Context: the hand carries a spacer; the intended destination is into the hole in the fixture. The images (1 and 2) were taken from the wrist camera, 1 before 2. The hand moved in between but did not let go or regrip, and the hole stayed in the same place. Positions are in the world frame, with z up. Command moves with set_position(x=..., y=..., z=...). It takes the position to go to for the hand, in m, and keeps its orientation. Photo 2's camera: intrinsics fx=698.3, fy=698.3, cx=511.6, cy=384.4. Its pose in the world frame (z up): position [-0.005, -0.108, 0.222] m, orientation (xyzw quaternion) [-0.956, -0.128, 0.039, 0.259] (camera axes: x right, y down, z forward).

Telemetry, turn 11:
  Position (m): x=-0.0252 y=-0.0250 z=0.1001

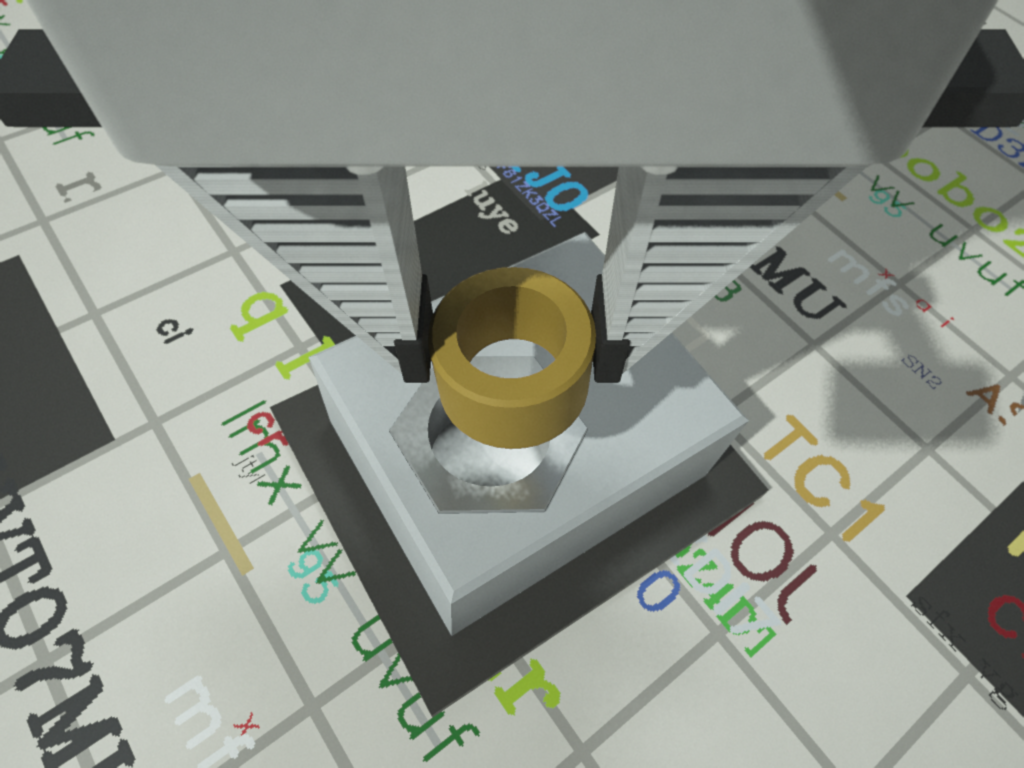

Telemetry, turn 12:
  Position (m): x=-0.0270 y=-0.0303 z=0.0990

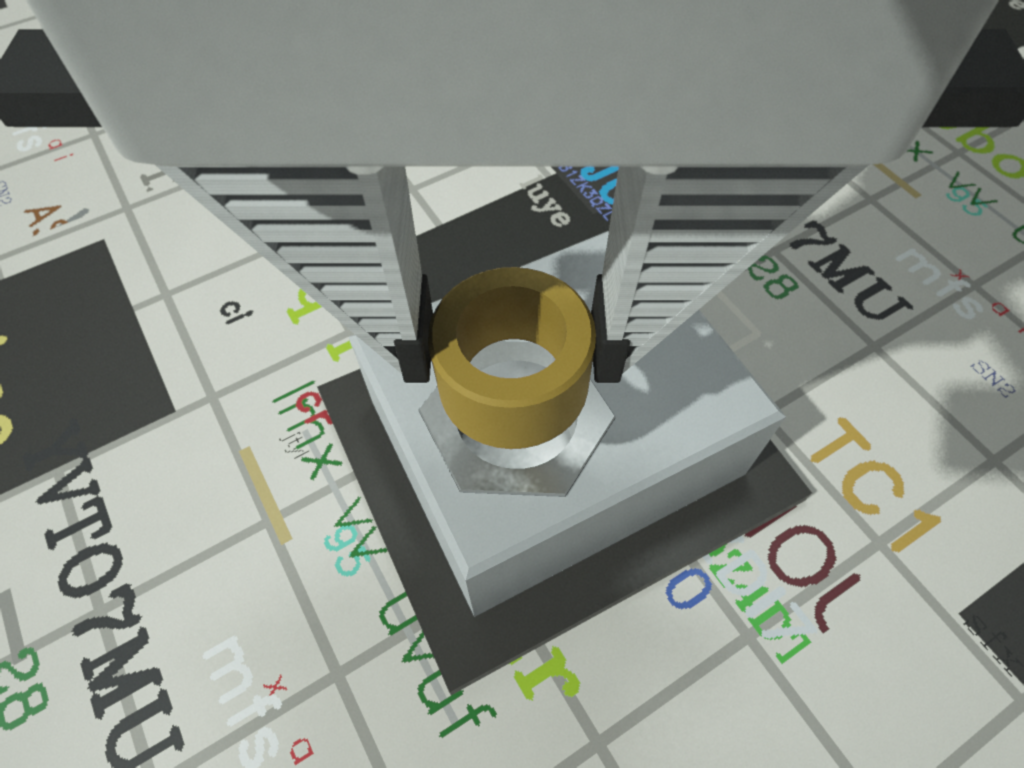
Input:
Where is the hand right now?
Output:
x=-0.0270 y=-0.0303 z=0.0990
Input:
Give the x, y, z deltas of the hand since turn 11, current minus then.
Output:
x=-0.0018 y=-0.0053 z=-0.0011
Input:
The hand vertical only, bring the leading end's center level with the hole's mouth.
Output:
set_position(x=-0.0270, y=-0.0303, z=0.0624)
